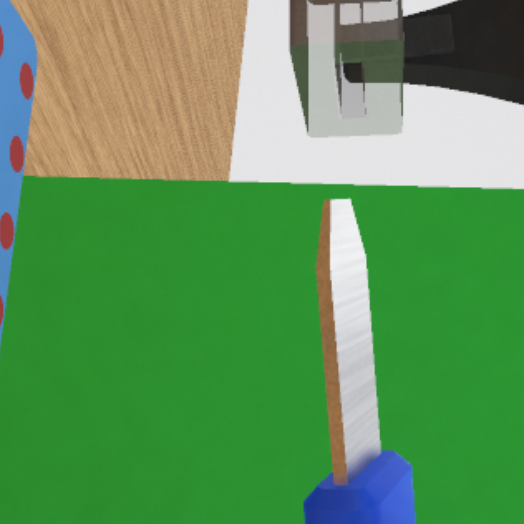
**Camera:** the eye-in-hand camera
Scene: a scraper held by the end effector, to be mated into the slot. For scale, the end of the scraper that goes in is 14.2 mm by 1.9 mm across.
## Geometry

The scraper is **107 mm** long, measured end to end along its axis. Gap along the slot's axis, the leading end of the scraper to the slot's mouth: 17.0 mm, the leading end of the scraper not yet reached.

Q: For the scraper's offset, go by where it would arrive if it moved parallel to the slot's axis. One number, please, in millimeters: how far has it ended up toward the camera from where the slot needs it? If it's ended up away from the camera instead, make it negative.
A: +4 mm
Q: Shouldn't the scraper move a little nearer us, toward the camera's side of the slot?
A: No
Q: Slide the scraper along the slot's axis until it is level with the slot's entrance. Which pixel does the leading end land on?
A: [335, 79]
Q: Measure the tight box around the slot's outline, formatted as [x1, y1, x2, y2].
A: [334, 63, 365, 120]
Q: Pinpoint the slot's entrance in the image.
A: [351, 94]
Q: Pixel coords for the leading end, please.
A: [337, 199]
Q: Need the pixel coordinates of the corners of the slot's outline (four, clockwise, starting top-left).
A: [334, 65], [361, 63], [365, 119], [341, 120]
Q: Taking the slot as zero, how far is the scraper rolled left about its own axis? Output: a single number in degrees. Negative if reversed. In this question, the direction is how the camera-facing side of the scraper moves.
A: 17.1
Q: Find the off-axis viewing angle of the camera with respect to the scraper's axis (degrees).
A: 89.6 deg
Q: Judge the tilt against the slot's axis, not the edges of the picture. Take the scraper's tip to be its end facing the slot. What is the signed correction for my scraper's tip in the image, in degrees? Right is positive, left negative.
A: 3.6°
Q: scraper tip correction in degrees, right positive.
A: 3.6
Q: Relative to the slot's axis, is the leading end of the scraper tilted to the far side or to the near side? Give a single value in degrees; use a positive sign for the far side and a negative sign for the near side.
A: -21.1
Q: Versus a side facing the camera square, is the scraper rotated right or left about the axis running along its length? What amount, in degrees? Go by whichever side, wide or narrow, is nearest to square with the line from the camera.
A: Left, 19.7 deg
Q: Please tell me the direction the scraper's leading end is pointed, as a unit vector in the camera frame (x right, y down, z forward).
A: [-0.08, -0.99, -0.11]
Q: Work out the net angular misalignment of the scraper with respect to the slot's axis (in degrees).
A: 21.3 deg
